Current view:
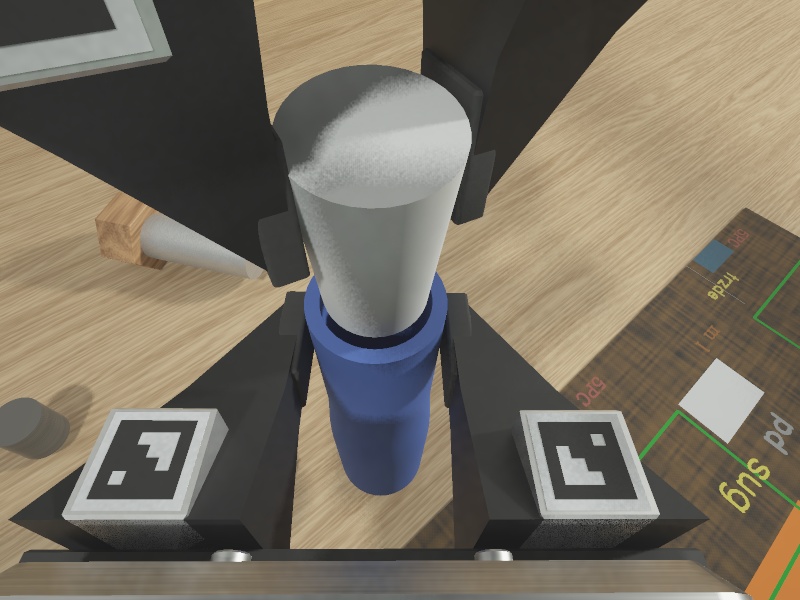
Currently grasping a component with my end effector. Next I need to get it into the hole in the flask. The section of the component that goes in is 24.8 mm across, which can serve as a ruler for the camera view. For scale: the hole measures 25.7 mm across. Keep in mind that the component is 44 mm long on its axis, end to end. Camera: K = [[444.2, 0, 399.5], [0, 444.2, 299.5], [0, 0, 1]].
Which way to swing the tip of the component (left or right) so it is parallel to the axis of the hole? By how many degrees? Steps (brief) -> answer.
Tip at x=375, y=287
30 mm back along its center line: x=373, y=197
If it were straight, that would be at x=371, y=181
The difference has a component of 1.5 px right
At about 6.2 px/mm, that's 1.5 / 6.2 = 0.2 mm
Its tail end leans asin(0.2 / 30) = 0° that way
Answer: 0 degrees
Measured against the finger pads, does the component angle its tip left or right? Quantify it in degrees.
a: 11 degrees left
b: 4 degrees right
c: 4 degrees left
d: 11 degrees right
b
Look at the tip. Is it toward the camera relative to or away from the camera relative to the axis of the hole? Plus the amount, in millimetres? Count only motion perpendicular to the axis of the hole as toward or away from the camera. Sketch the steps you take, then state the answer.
Tip at x=375, y=287, hole at x=376, y=299
Gap along the axis ≈ 4.4 mm
Pushed straight in, it lands at x=375, y=299
Its miss has a component of 0.0 px toward the camera
Scale that way ≈ 3.63 px/mm
Offset = 0.0 / 3.63 = 0.0 mm
Answer: 0.0 mm
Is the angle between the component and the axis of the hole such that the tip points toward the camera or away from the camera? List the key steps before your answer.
If it were straight, the component would be seen about 36° from end-on
It's seen about 29° from end-on
Its tail end leans 36 - 29 = 7° toward the camera, so its tip points away from the camera
Answer: Away
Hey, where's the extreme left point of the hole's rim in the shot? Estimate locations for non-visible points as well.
x=319, y=301
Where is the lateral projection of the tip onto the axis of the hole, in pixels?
x=375, y=287
